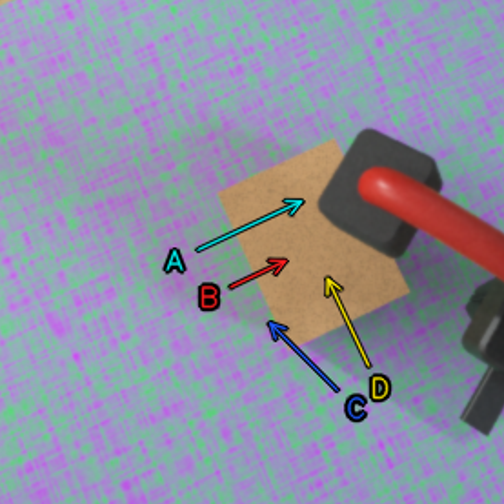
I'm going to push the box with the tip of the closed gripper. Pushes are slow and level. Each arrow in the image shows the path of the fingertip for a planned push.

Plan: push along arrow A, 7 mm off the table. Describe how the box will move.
It slides, and turns clockwise by about 50° (seen from above).
